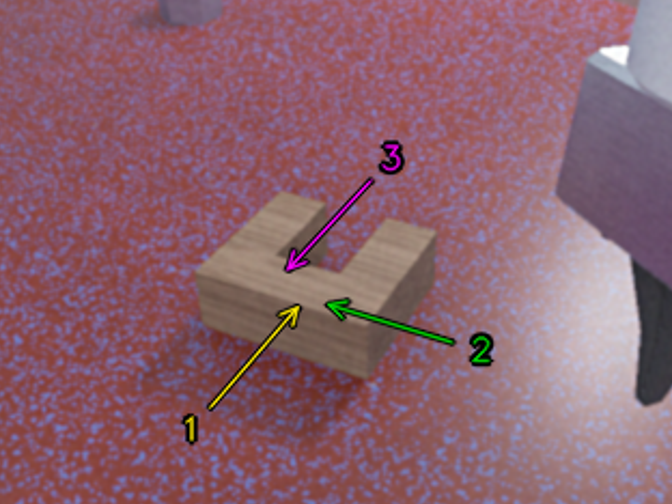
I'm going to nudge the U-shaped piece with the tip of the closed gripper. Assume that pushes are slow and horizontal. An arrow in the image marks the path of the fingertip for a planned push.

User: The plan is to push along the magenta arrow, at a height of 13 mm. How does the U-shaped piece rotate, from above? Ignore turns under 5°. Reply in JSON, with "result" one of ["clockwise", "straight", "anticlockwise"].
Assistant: {"result": "anticlockwise"}
